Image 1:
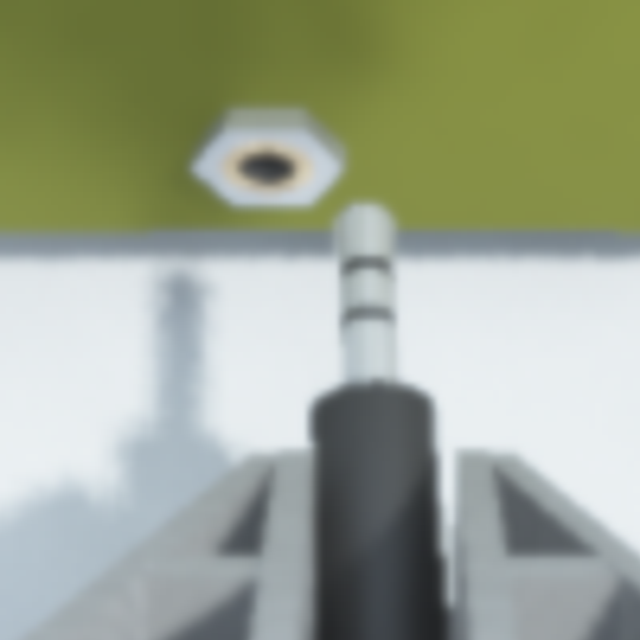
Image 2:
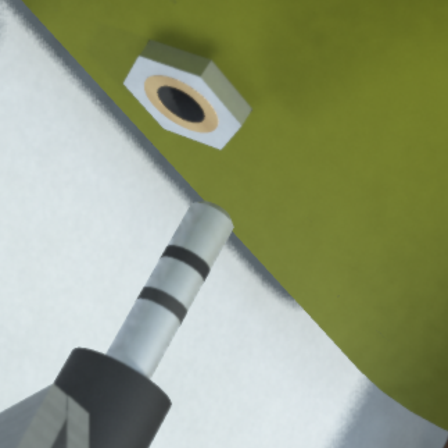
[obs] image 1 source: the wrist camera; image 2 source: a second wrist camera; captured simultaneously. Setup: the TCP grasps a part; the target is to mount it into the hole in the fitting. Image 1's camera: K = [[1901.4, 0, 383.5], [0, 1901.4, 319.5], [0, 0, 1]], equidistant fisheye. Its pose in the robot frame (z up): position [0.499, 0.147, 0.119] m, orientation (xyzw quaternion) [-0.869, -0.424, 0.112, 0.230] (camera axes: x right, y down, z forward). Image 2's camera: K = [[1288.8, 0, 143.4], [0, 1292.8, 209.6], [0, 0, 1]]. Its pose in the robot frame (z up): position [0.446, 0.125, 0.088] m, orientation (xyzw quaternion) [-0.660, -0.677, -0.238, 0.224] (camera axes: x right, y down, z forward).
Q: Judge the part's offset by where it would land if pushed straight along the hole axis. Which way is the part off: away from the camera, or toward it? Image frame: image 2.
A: away
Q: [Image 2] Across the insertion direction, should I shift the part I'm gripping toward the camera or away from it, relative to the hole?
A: I should shift it toward the camera.
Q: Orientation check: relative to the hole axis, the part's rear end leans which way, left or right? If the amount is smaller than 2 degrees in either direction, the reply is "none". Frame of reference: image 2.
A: right
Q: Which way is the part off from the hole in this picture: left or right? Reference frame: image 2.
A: right
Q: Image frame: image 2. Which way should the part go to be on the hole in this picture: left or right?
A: left
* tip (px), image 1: (363, 214)
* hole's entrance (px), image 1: (267, 168)
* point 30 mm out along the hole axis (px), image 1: (252, 599)
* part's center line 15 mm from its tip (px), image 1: (373, 425)
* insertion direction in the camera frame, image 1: [0.00, -0.87, 0.49]
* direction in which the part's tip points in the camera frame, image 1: [-0.04, -0.86, 0.51]
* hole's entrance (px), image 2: (181, 104)
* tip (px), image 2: (214, 211)
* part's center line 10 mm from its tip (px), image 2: (149, 328)
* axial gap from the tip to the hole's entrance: 4.6 mm
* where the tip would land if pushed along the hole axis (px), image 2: (245, 161)
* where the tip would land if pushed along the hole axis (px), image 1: (364, 154)
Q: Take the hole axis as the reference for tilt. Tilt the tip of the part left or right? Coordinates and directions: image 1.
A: Right
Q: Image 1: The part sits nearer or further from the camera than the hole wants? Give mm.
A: Nearer, 1.9 mm.
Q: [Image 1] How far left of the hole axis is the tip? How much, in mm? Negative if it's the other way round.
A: -6.2
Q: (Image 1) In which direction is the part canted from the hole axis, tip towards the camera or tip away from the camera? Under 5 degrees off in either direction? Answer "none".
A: none
